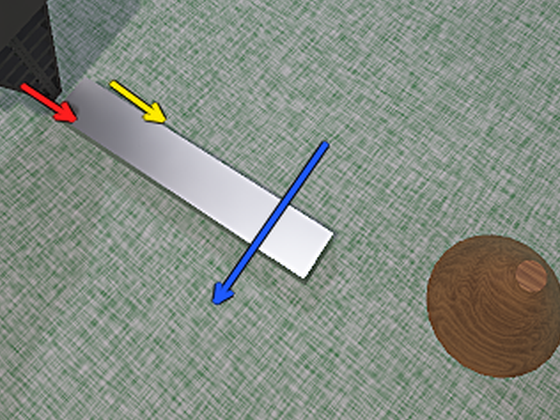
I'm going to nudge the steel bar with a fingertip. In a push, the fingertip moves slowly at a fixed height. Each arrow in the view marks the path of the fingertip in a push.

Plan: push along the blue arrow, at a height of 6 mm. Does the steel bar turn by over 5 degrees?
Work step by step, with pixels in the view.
The push goes from [325, 144] to [216, 300].
In the view, it goes mostly down.
The center of mass is at [190, 176].
The push's line passes right of the center of mass.
Pushing down, right of the center of mass, turns it clockwise.
Answer: Yes
